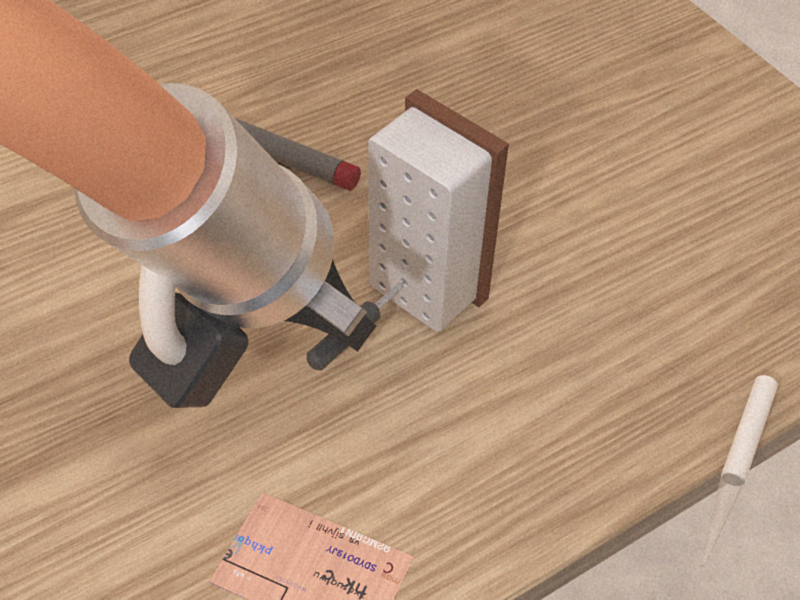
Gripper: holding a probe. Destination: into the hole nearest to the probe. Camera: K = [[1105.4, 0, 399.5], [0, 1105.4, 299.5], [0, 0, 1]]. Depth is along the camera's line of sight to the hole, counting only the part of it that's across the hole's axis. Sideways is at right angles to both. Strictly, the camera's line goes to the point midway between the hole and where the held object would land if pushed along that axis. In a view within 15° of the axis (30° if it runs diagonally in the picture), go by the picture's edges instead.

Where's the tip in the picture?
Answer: [404, 282]

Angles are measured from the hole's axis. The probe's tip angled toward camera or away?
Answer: away

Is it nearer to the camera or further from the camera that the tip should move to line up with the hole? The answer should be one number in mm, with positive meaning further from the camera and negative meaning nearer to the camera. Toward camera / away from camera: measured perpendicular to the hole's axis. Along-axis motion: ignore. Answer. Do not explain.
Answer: 0

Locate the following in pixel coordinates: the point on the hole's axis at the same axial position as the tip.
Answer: [403, 282]

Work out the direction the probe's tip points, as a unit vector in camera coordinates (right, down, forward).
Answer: [0.63, -0.56, 0.54]

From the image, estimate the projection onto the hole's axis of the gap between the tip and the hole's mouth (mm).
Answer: 0

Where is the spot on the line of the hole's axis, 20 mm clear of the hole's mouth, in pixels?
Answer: [380, 303]

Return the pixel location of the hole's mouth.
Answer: [404, 282]

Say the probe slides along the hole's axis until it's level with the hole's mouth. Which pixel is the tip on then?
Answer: [404, 282]
